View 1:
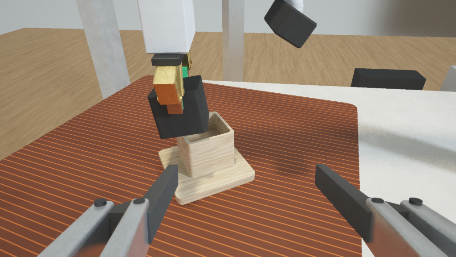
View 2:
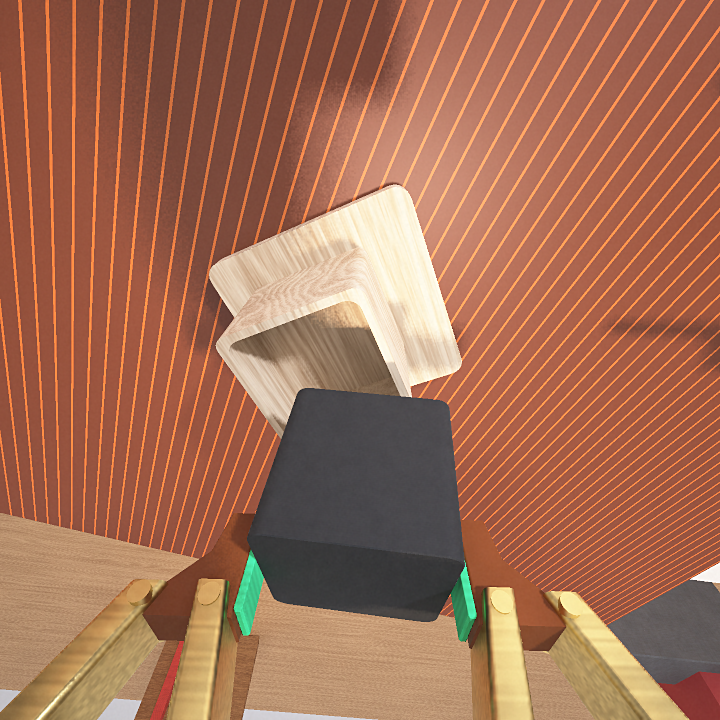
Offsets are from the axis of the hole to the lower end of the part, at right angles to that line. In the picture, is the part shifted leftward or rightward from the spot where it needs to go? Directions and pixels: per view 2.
It's shifted rightward.

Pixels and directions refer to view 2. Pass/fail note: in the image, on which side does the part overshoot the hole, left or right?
Right

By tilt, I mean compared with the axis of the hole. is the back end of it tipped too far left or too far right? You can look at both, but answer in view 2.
left

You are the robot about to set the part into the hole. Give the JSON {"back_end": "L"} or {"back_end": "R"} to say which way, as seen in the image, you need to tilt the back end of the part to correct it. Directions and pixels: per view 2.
{"back_end": "R"}

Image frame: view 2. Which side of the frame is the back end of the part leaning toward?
Left

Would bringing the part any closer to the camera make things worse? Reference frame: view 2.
No

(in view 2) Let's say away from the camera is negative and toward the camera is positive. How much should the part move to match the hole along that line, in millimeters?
+14.6 mm

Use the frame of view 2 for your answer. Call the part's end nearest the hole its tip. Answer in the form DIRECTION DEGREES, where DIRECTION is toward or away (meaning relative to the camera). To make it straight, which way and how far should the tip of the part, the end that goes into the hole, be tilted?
away 9

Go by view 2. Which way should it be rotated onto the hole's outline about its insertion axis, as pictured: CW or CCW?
CCW

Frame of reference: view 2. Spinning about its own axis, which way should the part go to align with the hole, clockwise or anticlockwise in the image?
It should go anticlockwise.

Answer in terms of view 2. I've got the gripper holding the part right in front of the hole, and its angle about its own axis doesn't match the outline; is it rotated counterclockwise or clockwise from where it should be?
It's rotated 24° clockwise from where it should be.
